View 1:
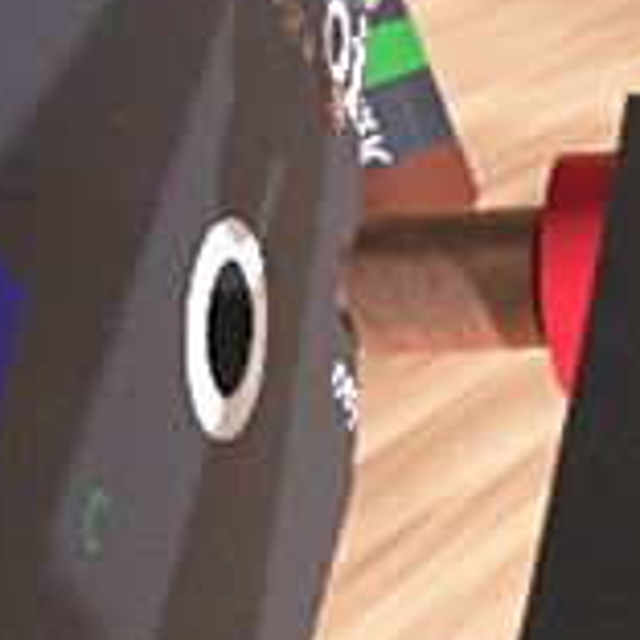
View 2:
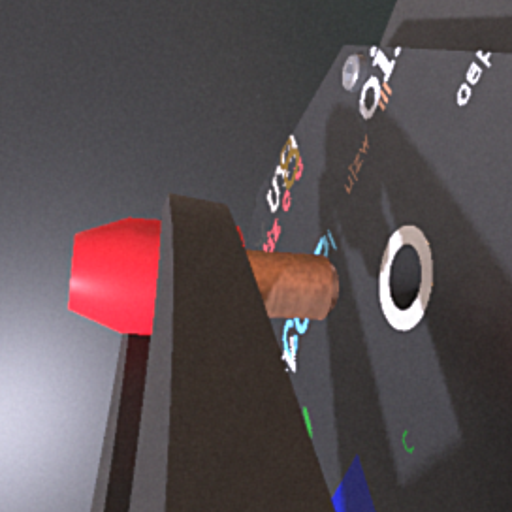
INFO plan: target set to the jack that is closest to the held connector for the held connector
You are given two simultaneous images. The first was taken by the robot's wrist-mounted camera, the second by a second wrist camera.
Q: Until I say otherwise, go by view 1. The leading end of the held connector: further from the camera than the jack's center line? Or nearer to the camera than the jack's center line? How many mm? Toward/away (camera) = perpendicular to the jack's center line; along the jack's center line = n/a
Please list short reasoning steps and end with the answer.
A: View 1: tip at x=352, y=286, jack at x=229, y=327
View 2: tip at x=330, y=287, jack at x=404, y=277
Let g be the gap along the axis, d the offset away from view 1's camera, and s the offset downward in view 1
s ≈ -2.5 mm
In view 1 it looks 7.4 mm out along the axis: 0.94 g + 0.34 d = 7.4
In view 2 it looks 2.7 mm across the axis (down is positive): -0.97 d + 0.24 s = 2.7
Solving: g = 9.1 mm, d = -3.4 mm
Answer: 3.4 mm nearer
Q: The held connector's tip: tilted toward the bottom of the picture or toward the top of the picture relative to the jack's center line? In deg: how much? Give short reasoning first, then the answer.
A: Tip at x=352, y=286
10 mm back along its center line: x=505, y=278
If it were straight, that would be at x=508, y=282
The difference has a component of 3.9 px toward the top of the picture
At about 16.0 px/mm, that's 3.9 / 16.0 = 0.2 mm
Its rear end leans asin(0.2 / 10) = 1° that way, so its tip points toward the bottom of the picture
Answer: 1 degree down
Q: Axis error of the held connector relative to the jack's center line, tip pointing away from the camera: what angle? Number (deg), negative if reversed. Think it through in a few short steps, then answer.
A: Tip at x=352, y=286
10 mm back along its center line: x=505, y=278
If it were straight, that would be at x=508, y=282
The difference has a component of 1.8 px nearer to the camera
At about 2.84 px/mm, that's 1.8 / 2.84 = 0.6 mm
Its rear end leans asin(0.6 / 10) = 3° that way, so its tip points further from the camera
Answer: 3
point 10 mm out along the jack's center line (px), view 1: x=378, y=324
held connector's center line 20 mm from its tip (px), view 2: x=189, y=278
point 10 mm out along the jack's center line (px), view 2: x=336, y=268
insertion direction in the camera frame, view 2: [0.98, 0.14, 0.16]
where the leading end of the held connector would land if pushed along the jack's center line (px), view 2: x=391, y=295
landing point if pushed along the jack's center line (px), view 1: x=211, y=289
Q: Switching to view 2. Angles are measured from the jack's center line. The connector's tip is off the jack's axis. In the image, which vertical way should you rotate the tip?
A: Down
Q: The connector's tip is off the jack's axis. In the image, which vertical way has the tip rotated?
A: Up
